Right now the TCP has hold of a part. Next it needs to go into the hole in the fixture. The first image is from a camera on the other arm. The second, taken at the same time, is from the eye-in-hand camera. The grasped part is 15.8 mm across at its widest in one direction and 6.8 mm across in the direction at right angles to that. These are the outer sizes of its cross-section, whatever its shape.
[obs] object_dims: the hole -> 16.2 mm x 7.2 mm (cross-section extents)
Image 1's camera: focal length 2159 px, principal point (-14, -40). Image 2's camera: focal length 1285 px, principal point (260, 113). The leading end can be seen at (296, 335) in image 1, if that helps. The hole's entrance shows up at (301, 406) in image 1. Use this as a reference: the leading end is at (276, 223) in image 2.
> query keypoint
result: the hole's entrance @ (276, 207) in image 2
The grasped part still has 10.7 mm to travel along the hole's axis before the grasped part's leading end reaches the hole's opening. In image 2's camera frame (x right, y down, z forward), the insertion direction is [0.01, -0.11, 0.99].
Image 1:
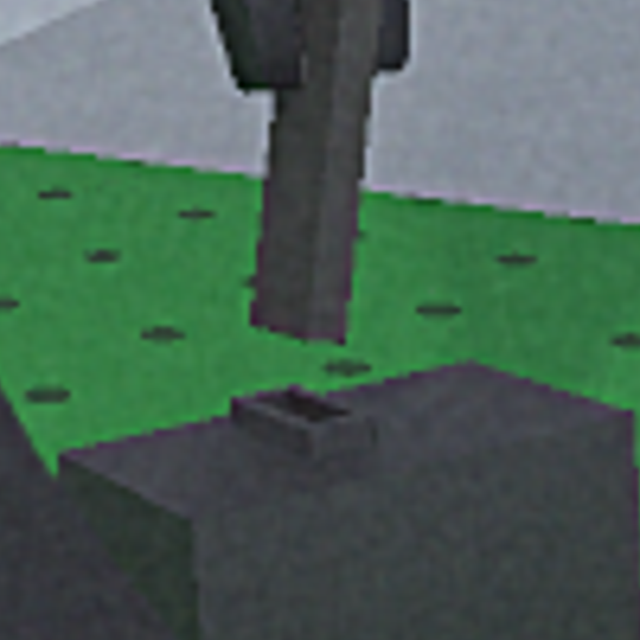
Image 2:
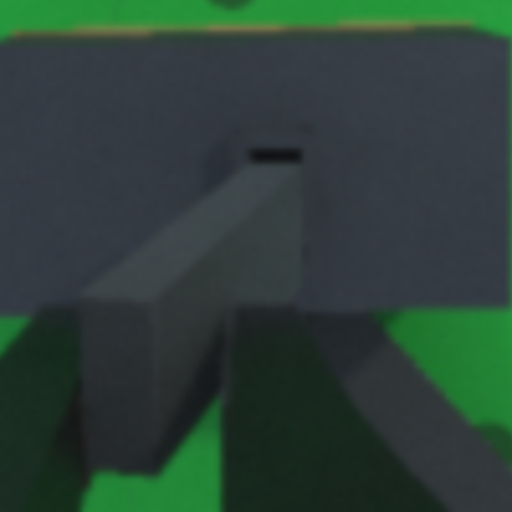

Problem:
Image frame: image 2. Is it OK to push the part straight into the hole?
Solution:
Not yet. Swing the part's rear end 13° right and 2° up in the image, pivoting on its leading end. Then push it straight in.
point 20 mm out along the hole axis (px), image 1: (292, 273)
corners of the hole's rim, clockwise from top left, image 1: (250, 398), (290, 390), (353, 413), (312, 423)
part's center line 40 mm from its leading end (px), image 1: (324, 65)
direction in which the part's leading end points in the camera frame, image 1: [-0.11, 0.99, -0.06]
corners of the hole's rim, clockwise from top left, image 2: (249, 149), (301, 148), (303, 264), (251, 265)
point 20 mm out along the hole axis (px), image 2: (276, 237)
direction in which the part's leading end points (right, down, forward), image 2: [0.24, -0.15, 0.96]
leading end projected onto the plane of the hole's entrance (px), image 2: (276, 208)
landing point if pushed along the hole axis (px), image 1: (300, 405)
